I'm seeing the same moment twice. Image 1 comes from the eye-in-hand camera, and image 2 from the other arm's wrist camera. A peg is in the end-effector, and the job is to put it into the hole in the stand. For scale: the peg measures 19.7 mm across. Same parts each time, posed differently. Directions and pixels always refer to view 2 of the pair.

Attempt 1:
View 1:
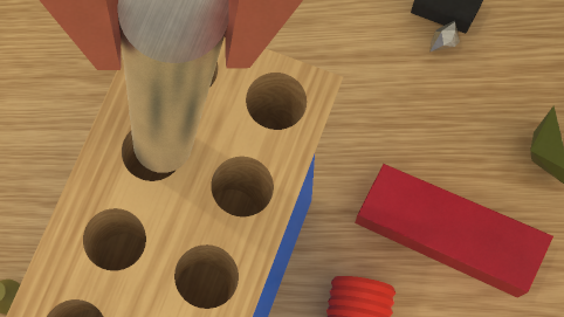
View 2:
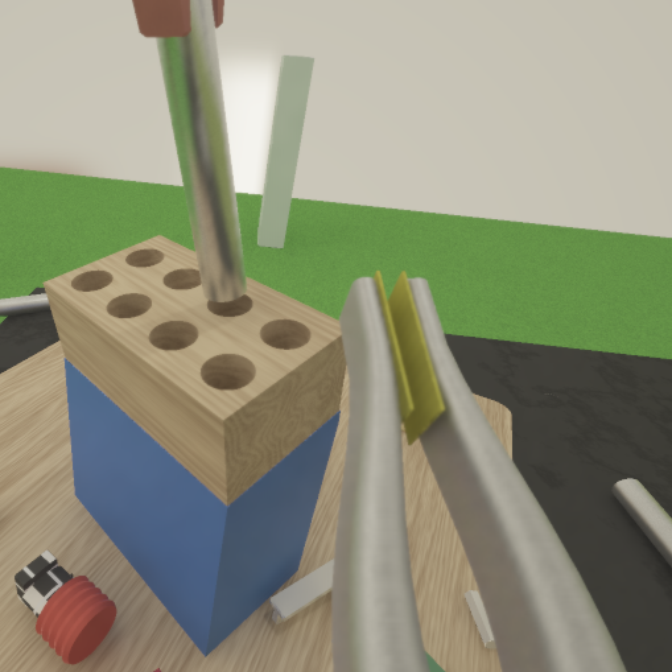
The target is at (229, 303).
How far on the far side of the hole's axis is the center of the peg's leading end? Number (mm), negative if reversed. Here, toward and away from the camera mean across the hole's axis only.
-3.3
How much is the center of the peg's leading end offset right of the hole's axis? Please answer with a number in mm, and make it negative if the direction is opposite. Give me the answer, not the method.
-1.9

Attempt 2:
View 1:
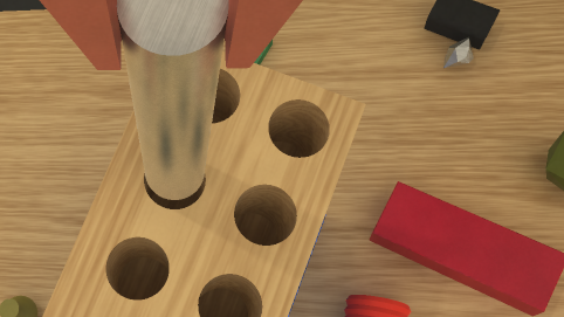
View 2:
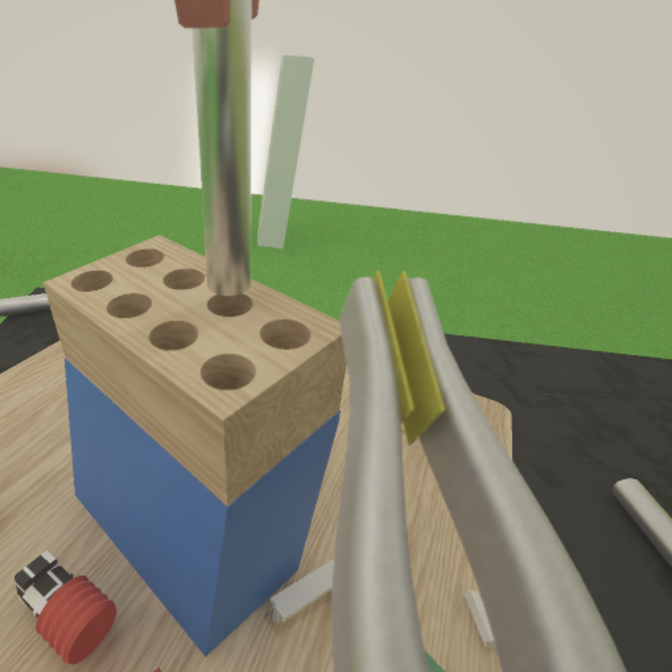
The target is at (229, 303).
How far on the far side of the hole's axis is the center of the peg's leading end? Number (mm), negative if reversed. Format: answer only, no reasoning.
0.0
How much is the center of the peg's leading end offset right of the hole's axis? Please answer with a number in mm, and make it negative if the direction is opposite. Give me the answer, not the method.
0.0

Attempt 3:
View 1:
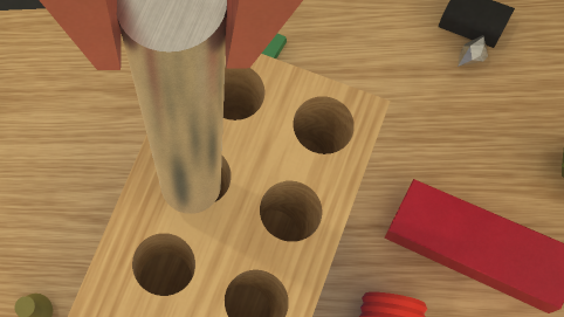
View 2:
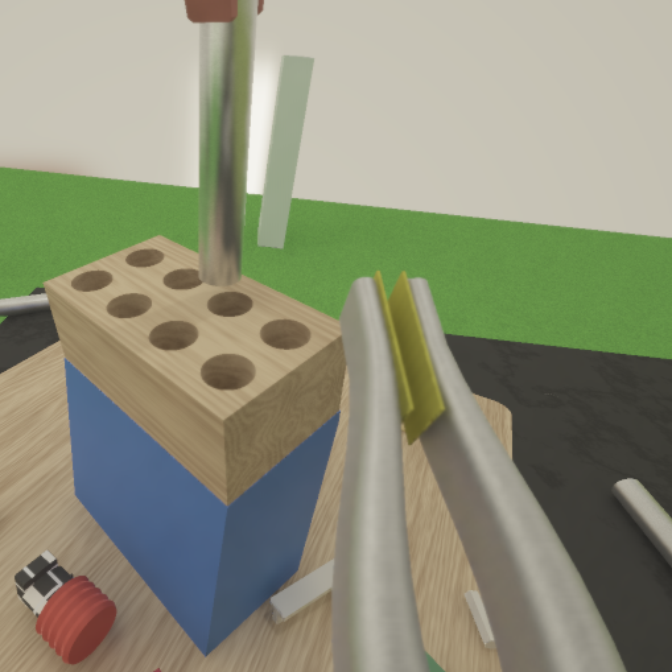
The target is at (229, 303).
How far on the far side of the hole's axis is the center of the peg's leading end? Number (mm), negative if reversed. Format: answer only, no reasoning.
5.9
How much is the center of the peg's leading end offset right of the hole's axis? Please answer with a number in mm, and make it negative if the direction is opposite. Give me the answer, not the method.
-4.1

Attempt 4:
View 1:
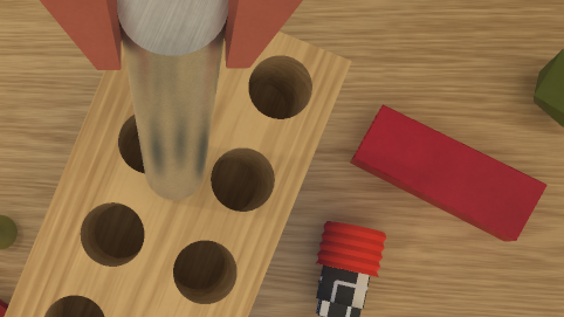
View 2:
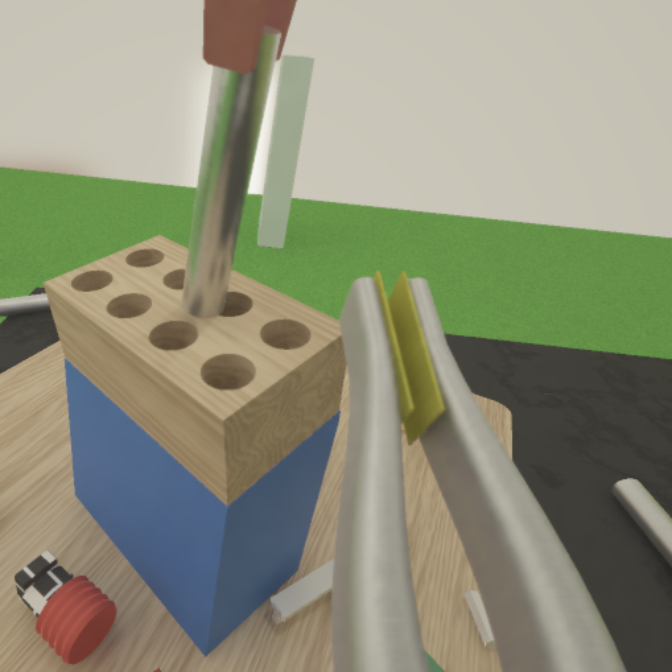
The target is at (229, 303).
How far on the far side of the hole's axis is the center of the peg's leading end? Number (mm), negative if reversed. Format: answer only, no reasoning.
-2.9
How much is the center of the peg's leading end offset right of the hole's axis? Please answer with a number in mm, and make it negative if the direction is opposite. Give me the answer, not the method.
-12.4
